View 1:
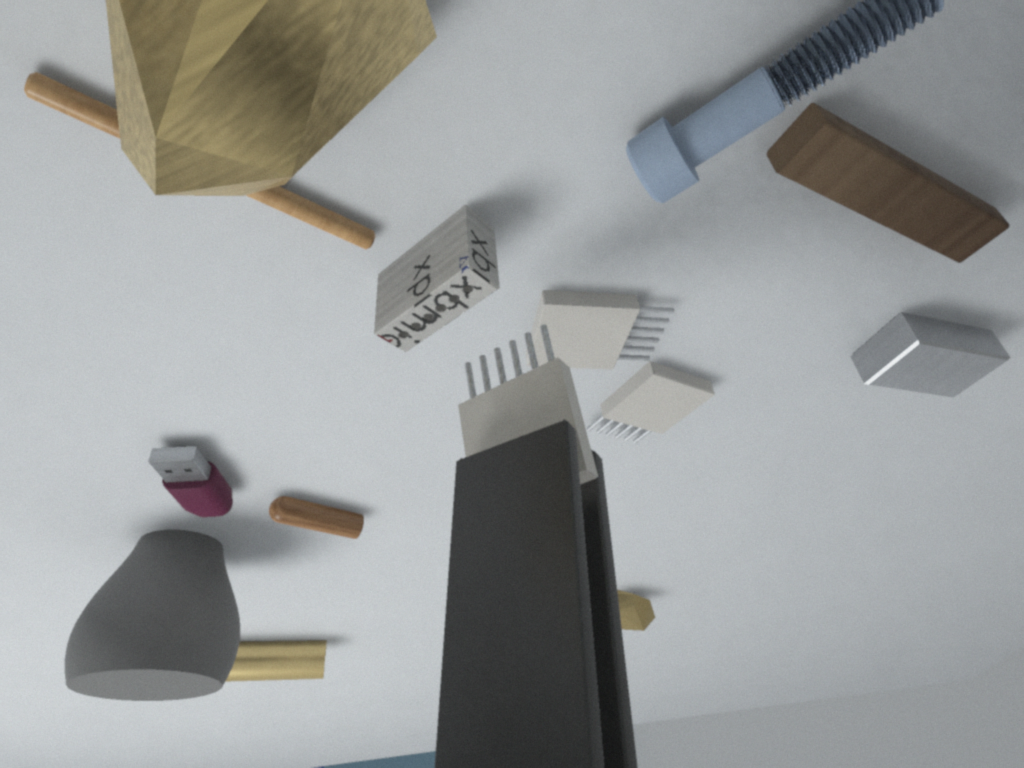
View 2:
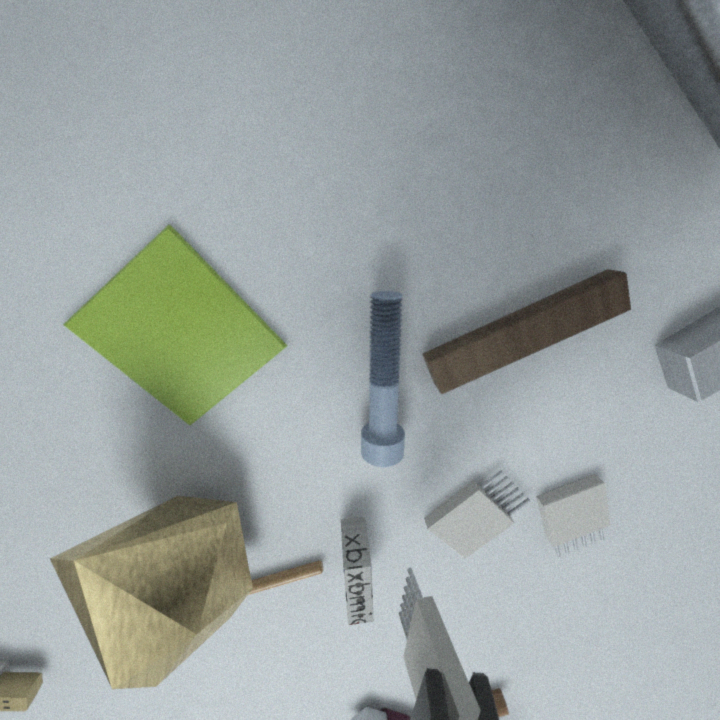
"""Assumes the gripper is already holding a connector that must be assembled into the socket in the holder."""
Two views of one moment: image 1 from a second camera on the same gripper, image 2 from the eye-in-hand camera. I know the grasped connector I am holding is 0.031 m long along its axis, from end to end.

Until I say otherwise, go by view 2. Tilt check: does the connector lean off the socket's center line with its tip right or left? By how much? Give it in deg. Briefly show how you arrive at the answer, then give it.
Tip at (404, 591)
10 mm back along its center line: (418, 630)
If it were straight, that would be at (413, 631)
The difference has a component of 4.9 px right
At about 3.84 px/mm, that's 4.9 / 3.84 = 1.3 mm
Its back end leans asin(1.3 / 10) = 7° that way, so its tip points left
Answer: 7° left
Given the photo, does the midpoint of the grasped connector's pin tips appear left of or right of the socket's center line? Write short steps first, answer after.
Tip at (404, 591), socket at (359, 597)
Gap along the axis ≈ 3.9 mm
Pushed straight in, it lands at (401, 578)
Its miss has a component of 44.9 px right
Scale that way ≈ 3.34 px/mm
Offset = 44.9 / 3.34 = 13.4 mm
Answer: Right
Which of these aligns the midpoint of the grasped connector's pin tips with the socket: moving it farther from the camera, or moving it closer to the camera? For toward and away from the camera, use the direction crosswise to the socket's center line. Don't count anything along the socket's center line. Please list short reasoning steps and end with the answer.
View 2: tip at (404, 591), socket at (359, 597)
View 1: tip at (504, 345), socket at (435, 313)
Let g be the gap along the axis, d the offset away from view 2's camera, and s the offset to the right in view 2
s ≈ 13.4 mm
In view 2 it looks 0.4 mm out along the axis: 0.85 g + 0.53 d - 0.03 s = 0.4
In view 1 it looks 13.4 mm across the axis (right is positive): -0.63 d + 0.78 s = 13.4
Solving: g = 3.9 mm, d = -4.7 mm
Answer: Farther
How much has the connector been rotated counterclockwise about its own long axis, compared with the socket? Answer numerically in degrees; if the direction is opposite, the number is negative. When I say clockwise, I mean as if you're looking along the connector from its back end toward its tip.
-9
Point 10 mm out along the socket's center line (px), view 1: (435, 354)
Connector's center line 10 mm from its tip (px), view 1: (513, 389)
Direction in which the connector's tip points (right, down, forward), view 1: [-0.17, -0.84, 0.51]
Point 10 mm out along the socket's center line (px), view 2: (363, 635)
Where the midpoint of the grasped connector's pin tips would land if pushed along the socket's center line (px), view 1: (503, 330)
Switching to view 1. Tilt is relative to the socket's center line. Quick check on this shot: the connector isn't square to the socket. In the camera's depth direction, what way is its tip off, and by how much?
Toward the camera, 5°
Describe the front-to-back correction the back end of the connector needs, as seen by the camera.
Leaning toward the camera
